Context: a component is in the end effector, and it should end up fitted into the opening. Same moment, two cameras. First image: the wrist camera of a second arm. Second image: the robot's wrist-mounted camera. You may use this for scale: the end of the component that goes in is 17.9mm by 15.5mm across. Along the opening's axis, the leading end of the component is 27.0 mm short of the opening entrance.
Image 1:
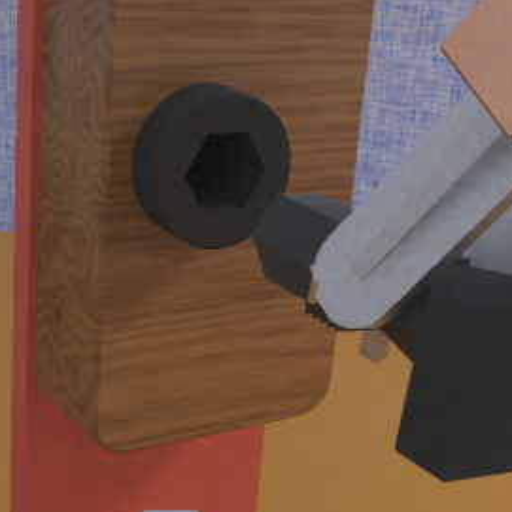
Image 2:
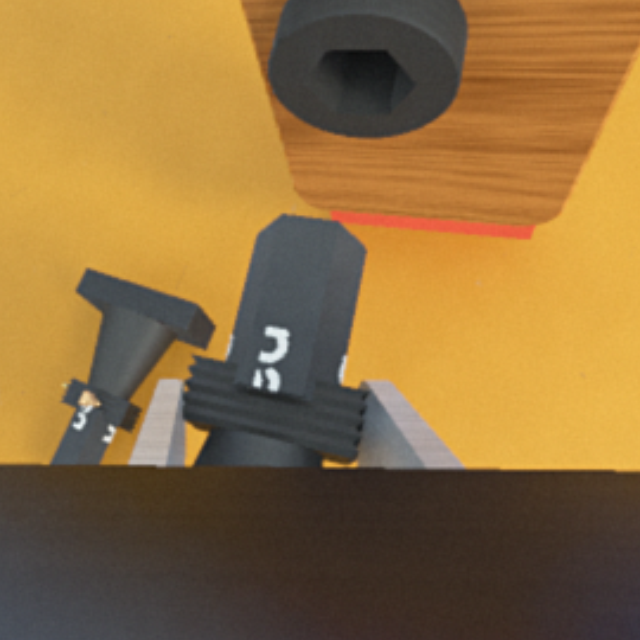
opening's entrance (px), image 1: (226, 173)
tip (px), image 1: (290, 234)
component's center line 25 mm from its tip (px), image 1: (376, 279)
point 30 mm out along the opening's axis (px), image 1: (316, 217)
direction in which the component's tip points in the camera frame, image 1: [-0.60, -0.36, 0.72]
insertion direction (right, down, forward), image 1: [-0.60, -0.36, 0.72]
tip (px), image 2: (311, 238)
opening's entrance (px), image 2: (358, 84)
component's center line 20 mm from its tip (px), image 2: (285, 355)
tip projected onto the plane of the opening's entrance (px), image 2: (342, 99)
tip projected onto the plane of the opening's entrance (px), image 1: (211, 193)
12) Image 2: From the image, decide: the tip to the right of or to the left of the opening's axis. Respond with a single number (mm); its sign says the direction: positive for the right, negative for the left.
-2.2
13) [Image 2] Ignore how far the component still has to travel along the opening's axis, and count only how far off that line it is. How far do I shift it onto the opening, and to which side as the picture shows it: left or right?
2.2 mm to the right
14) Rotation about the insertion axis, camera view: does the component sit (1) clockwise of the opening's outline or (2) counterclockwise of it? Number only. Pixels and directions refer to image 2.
1
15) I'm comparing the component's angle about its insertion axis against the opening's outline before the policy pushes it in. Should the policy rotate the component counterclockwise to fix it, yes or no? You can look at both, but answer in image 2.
Yes.
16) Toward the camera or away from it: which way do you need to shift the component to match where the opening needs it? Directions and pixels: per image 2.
Toward
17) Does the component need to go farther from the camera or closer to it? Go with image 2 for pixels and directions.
Closer to the camera, by 4.5 mm.
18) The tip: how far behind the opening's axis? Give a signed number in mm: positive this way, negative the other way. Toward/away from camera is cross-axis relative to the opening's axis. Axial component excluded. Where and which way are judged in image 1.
-1.0
